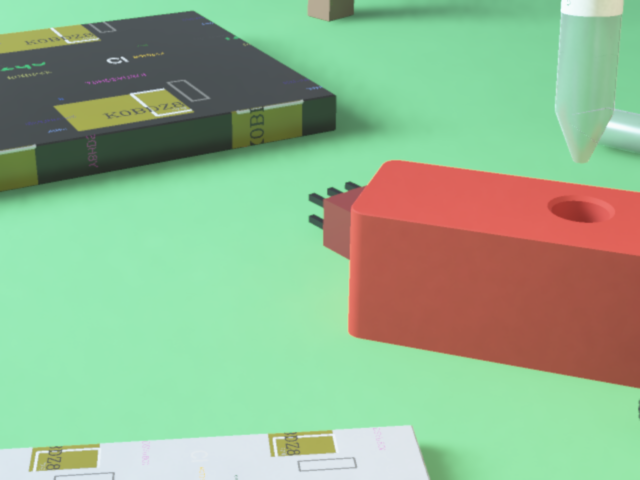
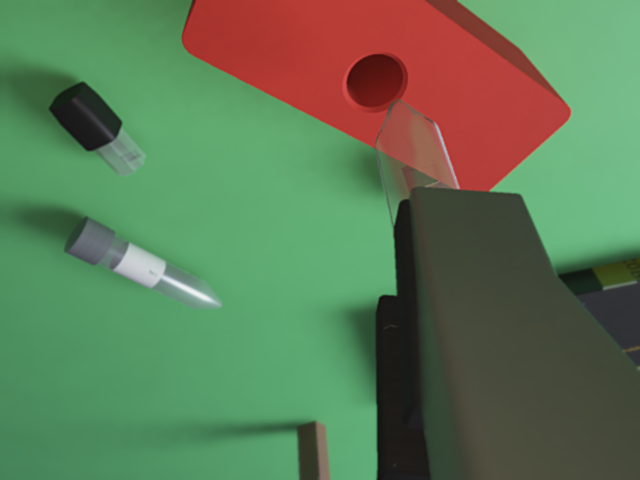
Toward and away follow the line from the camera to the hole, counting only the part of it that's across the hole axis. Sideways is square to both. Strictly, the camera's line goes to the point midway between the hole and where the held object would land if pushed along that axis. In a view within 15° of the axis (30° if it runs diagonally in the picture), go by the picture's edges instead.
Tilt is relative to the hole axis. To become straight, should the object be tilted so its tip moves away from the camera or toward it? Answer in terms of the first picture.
It should be tilted so its tip moves away from the camera.

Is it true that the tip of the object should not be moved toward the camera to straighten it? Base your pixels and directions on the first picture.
Yes

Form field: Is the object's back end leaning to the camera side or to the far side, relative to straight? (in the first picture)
The back end leans 6° to the far side.

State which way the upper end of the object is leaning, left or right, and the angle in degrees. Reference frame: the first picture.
Left, 3 degrees

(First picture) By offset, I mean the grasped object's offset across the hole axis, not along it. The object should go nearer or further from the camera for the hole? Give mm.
Further, 3 mm.

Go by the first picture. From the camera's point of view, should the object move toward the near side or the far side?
Toward the far side.

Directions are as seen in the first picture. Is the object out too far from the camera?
No

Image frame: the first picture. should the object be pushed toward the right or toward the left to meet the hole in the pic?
toward the right

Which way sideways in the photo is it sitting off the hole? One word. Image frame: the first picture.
left

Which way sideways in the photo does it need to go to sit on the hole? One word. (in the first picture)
right
